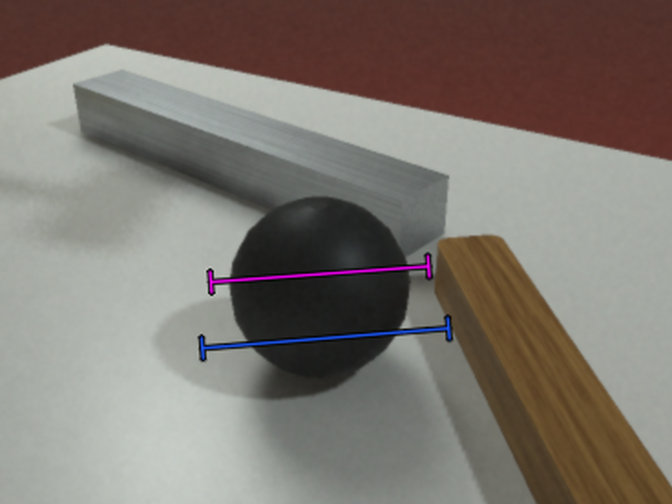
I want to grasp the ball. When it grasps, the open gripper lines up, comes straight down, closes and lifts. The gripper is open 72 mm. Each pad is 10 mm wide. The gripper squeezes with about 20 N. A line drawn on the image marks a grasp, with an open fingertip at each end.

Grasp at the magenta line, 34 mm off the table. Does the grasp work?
Yes
